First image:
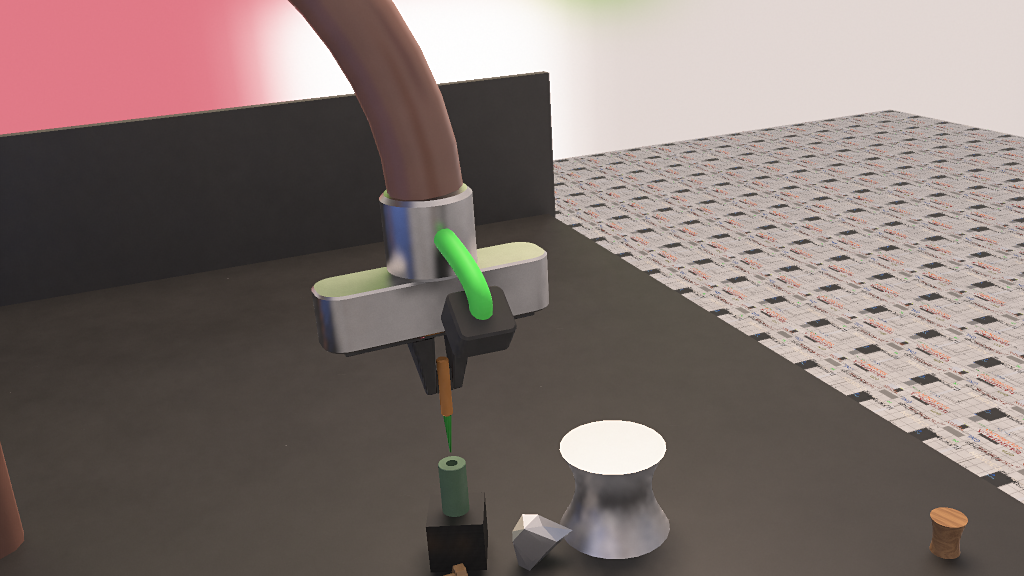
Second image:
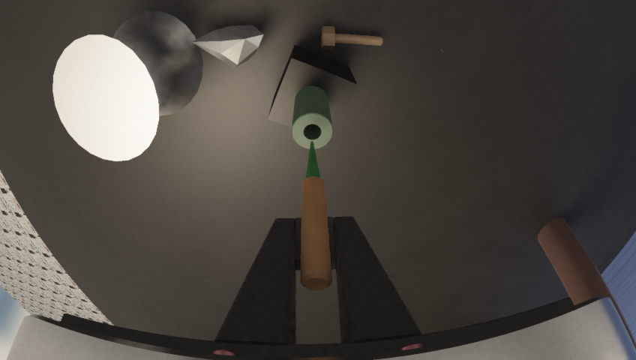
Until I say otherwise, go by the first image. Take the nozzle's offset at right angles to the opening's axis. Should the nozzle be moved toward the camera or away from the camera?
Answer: toward the camera
